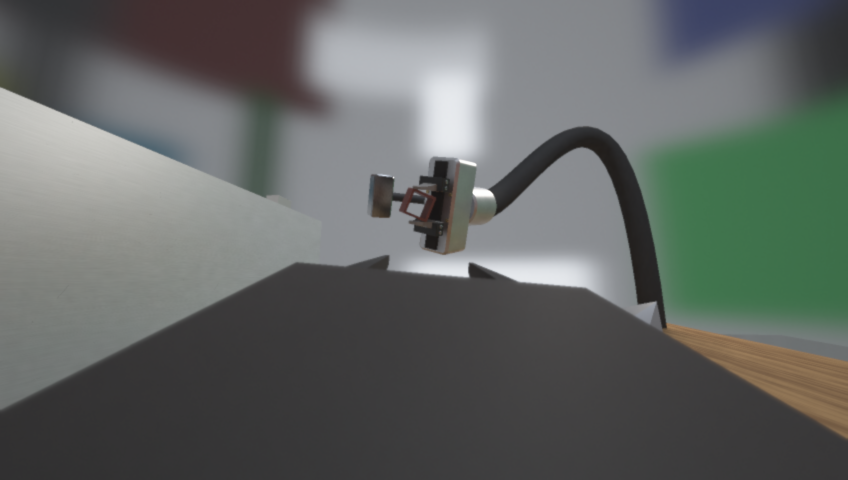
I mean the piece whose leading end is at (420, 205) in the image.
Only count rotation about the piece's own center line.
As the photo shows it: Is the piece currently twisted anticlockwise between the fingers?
no
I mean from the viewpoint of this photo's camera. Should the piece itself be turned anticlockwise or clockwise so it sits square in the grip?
anticlockwise
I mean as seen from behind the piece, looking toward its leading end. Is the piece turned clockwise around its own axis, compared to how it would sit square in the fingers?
no
